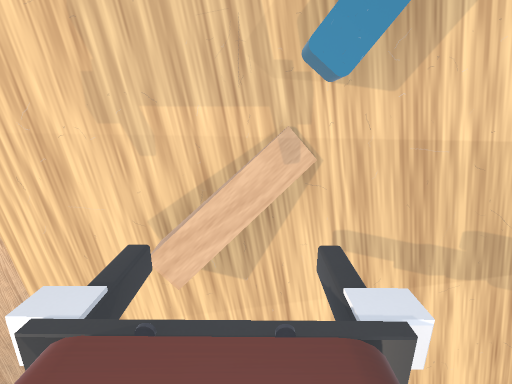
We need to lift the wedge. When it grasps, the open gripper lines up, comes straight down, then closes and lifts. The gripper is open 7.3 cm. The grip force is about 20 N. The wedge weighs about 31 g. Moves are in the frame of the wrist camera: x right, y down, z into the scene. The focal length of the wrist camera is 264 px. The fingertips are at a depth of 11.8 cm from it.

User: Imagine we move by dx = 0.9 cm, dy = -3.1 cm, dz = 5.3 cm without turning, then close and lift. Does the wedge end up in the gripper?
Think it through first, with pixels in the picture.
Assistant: Open fingertips: [198, 188] and [311, 188]
Their height above the table: 0.7 cm
Way in: clear.
The fingers overlap it by 1.0 cm from their tips.
They meet a corner or a slope.
That's too steep for friction to hold.
Answer: No.

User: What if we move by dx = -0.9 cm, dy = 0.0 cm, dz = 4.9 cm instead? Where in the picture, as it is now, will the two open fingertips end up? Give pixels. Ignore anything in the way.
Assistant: [167, 237] and [283, 238]

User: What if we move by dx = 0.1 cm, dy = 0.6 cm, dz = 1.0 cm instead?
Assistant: [163, 262] and [314, 263]
